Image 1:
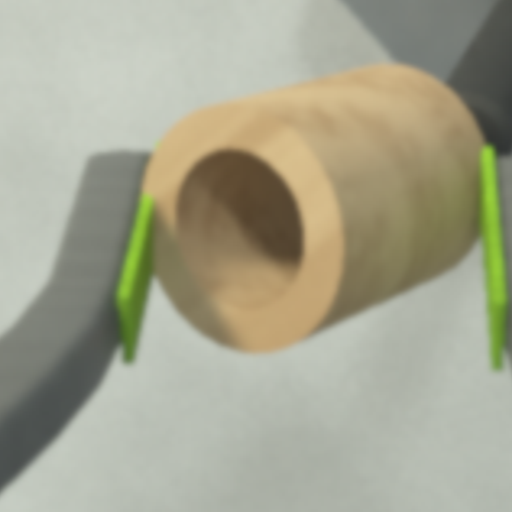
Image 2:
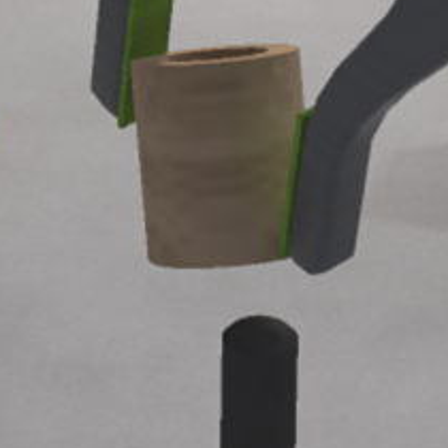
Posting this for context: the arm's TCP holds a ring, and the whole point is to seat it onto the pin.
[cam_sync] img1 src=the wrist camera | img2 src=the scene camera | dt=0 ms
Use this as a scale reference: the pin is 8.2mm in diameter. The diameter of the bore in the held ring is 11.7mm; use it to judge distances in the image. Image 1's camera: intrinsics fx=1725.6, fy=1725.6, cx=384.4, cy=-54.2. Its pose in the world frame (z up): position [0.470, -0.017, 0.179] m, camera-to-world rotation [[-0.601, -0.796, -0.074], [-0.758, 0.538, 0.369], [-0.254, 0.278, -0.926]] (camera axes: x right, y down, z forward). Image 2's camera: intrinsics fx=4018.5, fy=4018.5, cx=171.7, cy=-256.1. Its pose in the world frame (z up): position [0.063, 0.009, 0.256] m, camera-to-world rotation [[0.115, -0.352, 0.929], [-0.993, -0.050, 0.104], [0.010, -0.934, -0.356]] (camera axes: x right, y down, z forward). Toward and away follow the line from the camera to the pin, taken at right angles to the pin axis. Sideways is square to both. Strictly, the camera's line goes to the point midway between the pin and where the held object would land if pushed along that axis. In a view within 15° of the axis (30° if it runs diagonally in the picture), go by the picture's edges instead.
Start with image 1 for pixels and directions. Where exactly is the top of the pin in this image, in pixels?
[465, 140]
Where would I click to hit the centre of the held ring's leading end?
[396, 172]
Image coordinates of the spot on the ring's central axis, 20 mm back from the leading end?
[250, 224]
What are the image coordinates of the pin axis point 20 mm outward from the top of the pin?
[409, 243]
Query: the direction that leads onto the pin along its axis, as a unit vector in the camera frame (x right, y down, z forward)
[0.25, -0.28, 0.93]
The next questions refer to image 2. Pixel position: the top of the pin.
[260, 329]
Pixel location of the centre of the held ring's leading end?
[232, 254]
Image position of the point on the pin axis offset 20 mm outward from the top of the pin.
[263, 162]
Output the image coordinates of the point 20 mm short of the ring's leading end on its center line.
[216, 68]
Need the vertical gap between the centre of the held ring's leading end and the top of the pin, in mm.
7.5 mm
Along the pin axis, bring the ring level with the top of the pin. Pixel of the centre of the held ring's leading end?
[231, 316]
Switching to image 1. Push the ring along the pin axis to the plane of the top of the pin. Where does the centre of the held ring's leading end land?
[418, 138]
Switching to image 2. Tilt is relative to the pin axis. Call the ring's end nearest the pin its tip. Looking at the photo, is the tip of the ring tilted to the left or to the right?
To the right.
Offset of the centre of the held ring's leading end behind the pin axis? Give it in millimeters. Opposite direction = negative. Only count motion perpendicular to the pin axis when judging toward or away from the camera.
2.7
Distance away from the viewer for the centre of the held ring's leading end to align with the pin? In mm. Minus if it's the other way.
-2.7
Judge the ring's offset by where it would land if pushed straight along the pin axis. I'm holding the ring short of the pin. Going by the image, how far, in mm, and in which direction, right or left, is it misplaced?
3.1 mm, left
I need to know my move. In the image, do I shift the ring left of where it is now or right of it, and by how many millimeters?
Right of it, 3.1 mm
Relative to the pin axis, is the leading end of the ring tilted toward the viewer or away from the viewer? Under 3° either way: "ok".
toward
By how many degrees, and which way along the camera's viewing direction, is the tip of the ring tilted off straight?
20° toward the camera
